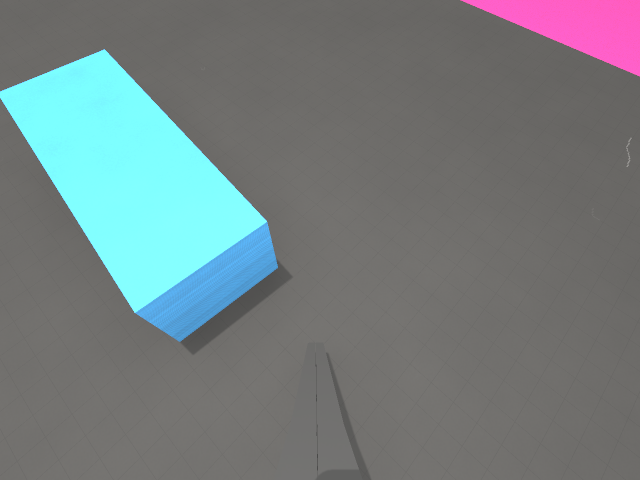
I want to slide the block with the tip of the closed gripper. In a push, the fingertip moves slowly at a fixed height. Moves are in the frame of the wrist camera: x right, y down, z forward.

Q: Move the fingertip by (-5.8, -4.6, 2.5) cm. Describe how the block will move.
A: It slides along with almost no turn.

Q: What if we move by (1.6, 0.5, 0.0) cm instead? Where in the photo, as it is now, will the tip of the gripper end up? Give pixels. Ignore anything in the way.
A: (352, 365)
